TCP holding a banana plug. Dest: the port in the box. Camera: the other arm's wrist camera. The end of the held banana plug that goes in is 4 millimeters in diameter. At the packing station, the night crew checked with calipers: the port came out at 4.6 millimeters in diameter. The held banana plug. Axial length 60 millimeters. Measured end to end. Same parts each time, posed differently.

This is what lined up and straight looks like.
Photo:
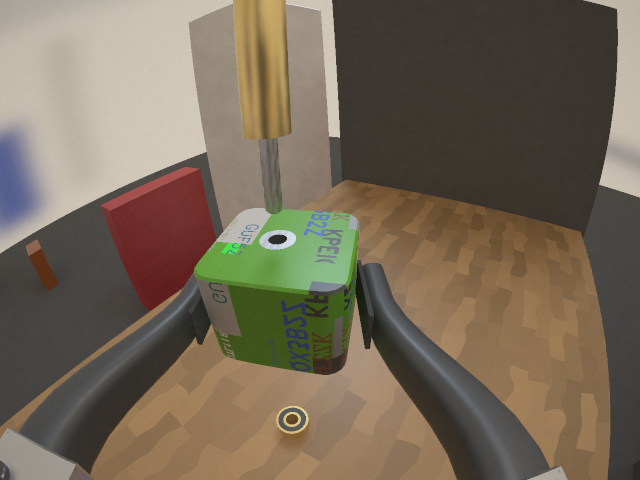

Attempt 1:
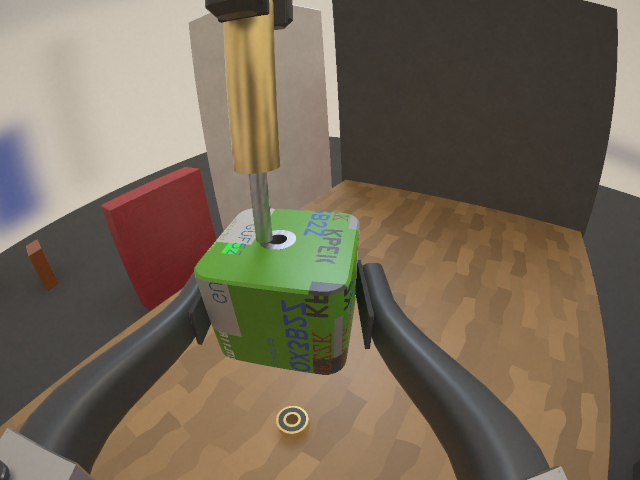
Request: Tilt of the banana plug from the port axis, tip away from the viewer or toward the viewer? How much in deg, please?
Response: toward, 4°
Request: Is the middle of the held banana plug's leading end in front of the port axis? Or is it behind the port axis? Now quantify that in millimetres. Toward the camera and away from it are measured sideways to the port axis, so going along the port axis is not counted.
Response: in front, 0.5 mm
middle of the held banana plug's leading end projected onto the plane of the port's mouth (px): (264, 242)

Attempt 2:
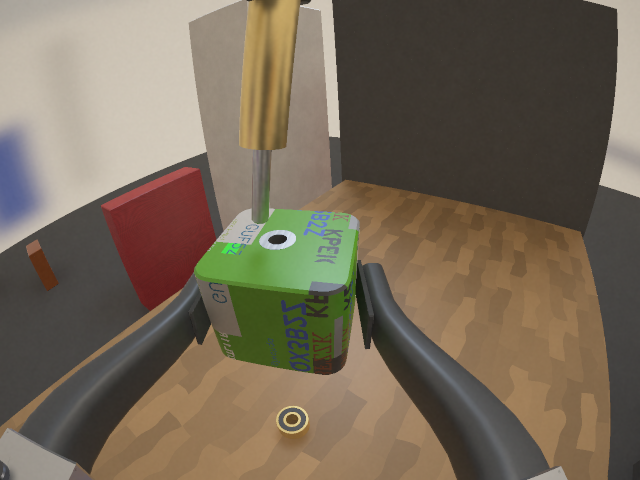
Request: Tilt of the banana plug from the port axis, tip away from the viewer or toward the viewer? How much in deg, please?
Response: toward, 1°
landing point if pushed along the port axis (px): (262, 240)

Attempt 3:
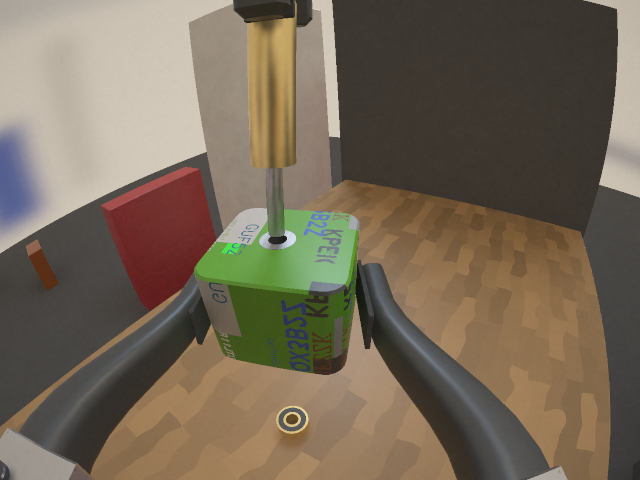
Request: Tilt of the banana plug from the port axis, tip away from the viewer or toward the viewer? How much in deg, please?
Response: toward, 4°
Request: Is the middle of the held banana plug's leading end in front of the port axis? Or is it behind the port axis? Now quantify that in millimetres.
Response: behind, 1.5 mm
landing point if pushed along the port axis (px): (276, 236)

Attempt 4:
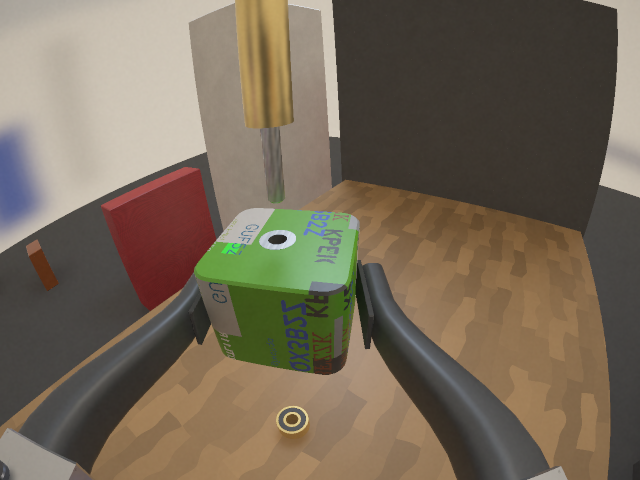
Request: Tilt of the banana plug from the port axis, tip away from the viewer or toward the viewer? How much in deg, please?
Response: away, 1°
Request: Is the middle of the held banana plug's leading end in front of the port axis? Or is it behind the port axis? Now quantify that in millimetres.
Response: behind, 0.9 mm
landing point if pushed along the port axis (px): (280, 237)

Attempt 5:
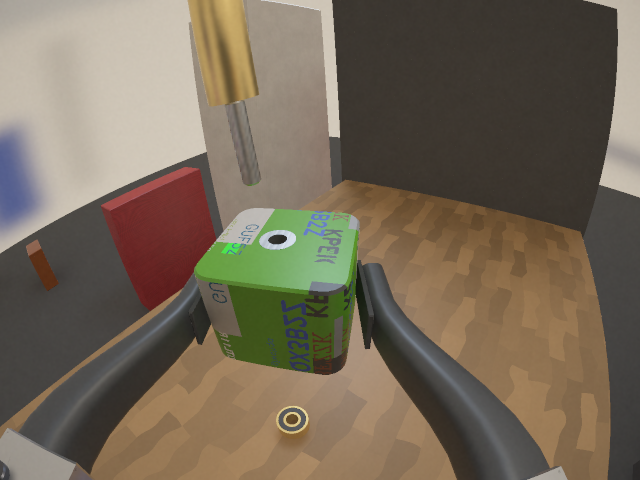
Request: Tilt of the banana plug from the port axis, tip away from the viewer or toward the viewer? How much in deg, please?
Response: 0°
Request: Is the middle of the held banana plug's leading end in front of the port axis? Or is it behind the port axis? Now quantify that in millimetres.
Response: in front, 1.7 mm
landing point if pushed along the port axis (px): (261, 245)

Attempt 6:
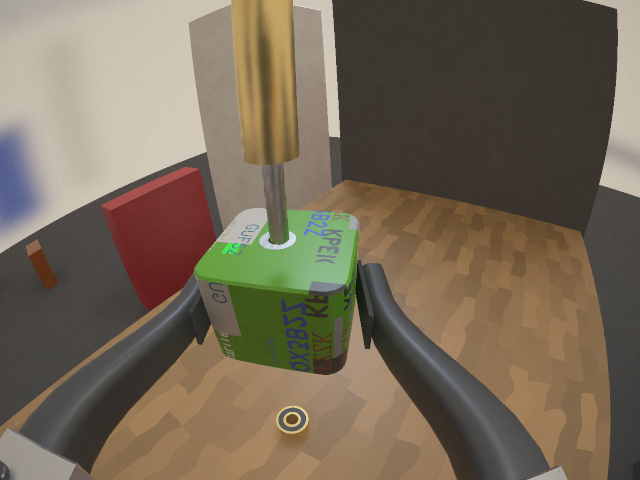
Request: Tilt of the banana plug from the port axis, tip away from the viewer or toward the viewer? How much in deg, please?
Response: 0°
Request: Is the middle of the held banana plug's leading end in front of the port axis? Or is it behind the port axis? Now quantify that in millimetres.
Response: in front, 9.4 mm
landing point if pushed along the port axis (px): (282, 261)

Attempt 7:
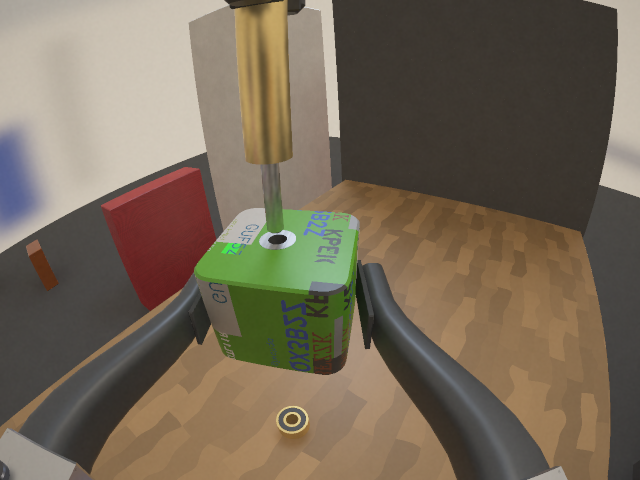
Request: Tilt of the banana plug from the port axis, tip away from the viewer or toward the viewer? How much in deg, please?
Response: 0°
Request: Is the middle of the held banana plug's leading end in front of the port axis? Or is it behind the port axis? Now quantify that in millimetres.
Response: behind, 0.1 mm
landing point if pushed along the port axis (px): (276, 239)
